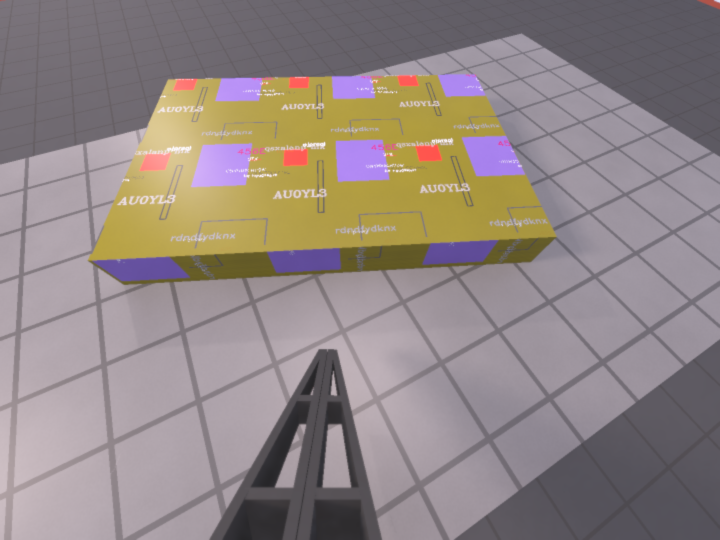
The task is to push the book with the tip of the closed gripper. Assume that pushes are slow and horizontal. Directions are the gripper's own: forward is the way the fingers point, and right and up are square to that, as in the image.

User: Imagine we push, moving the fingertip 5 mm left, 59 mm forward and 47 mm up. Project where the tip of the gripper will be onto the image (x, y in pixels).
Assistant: (325, 208)

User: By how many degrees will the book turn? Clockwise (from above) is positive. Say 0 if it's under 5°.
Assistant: 0

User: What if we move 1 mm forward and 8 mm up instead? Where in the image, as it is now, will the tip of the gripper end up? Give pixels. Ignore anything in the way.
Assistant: (327, 334)

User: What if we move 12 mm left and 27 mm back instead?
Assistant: (281, 408)

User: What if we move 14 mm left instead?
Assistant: (293, 353)
